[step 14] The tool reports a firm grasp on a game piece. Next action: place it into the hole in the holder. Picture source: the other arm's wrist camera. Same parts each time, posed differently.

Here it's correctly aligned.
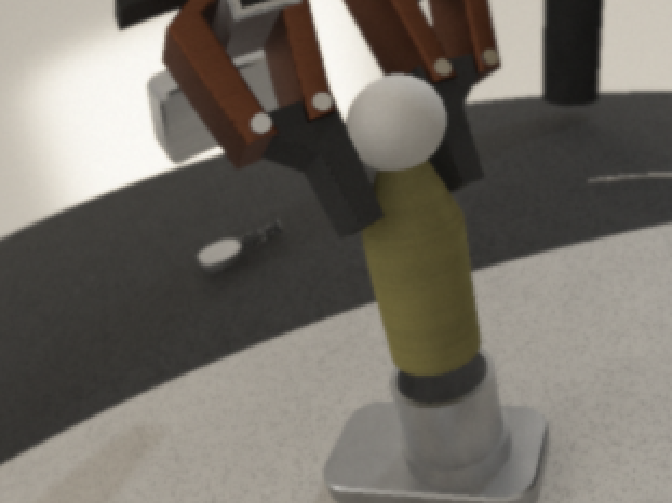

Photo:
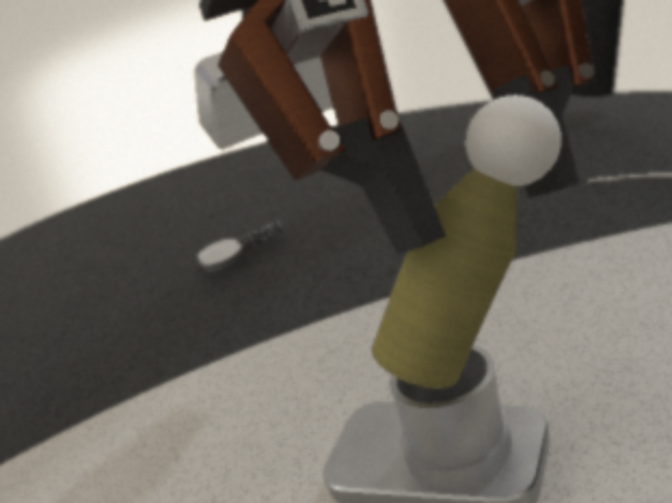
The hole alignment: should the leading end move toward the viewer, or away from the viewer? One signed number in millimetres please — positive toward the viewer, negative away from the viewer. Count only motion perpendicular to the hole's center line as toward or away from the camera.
-4.9

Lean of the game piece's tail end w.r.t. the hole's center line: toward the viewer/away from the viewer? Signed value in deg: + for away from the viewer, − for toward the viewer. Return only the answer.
7

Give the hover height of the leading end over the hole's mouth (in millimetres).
8.9

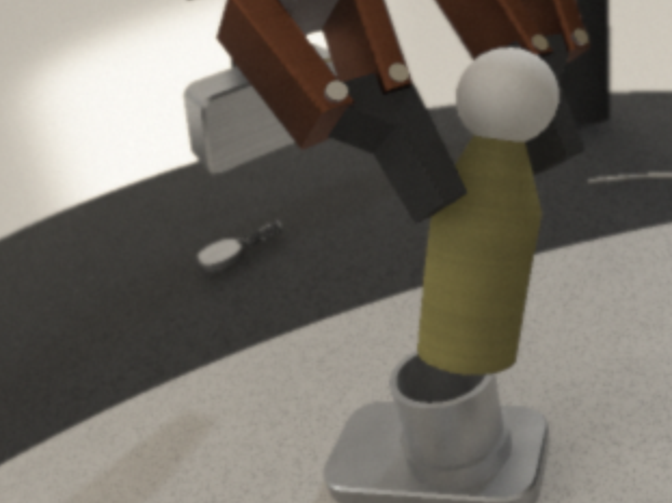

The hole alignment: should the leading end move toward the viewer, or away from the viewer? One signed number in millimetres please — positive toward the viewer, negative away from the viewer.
-16.0

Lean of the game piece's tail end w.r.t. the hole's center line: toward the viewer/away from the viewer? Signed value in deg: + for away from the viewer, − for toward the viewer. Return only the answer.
11

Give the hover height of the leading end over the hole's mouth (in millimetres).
15.9

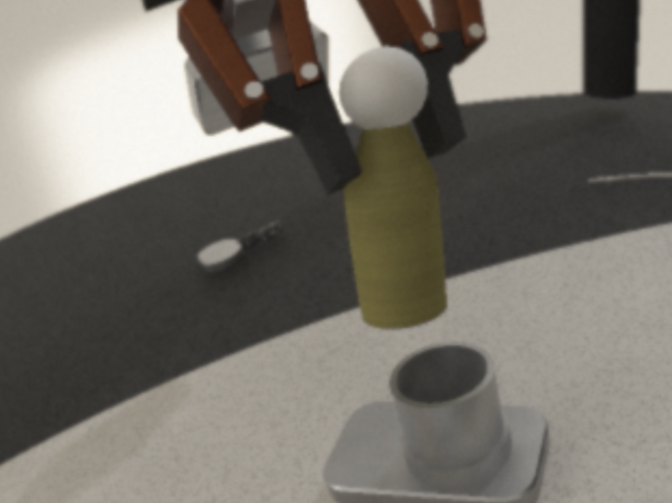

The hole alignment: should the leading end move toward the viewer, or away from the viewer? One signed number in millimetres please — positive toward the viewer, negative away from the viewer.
16.2

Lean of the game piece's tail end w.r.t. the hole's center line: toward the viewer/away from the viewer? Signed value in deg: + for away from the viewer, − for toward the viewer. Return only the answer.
7

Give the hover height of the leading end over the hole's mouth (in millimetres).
14.7

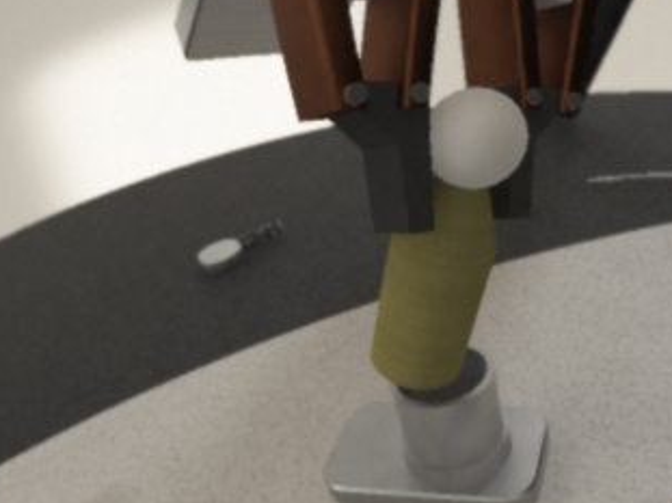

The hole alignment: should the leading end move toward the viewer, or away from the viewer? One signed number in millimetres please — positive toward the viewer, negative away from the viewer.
-3.2

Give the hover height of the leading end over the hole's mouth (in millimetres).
9.2

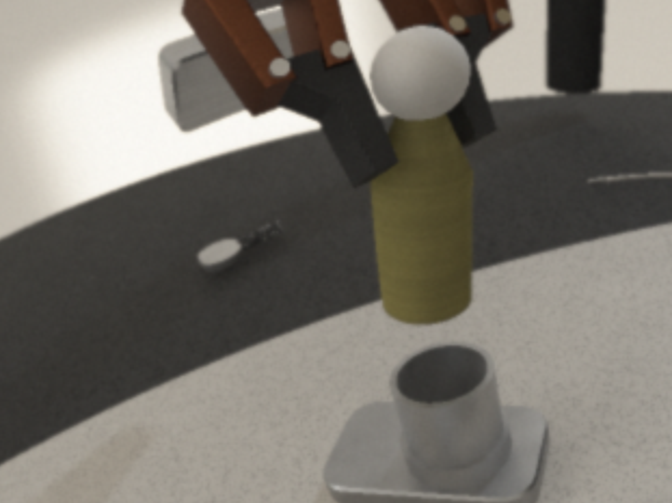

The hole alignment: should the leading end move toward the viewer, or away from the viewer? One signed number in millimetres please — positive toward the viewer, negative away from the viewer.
10.4

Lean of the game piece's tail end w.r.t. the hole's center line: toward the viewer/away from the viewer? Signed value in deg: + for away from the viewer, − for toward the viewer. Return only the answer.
-5

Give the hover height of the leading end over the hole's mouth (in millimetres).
20.0

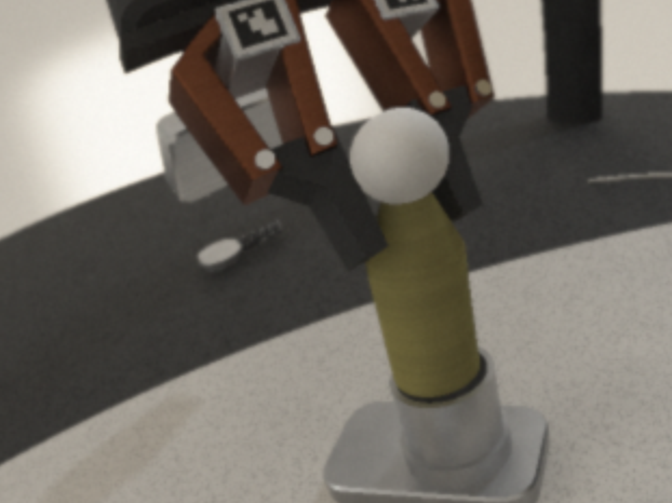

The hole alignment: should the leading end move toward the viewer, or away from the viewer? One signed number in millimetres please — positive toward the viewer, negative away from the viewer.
1.6

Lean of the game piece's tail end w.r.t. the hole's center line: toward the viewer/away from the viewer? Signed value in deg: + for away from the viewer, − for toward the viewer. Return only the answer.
-2

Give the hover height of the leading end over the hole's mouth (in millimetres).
0.6

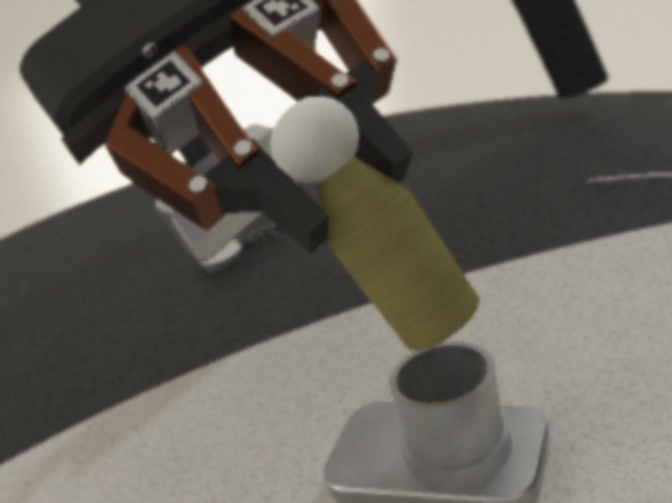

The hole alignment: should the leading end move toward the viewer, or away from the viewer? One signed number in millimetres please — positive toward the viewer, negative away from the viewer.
11.1

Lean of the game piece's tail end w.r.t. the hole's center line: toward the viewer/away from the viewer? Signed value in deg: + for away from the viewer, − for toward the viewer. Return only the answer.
8

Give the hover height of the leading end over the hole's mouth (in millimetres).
10.6
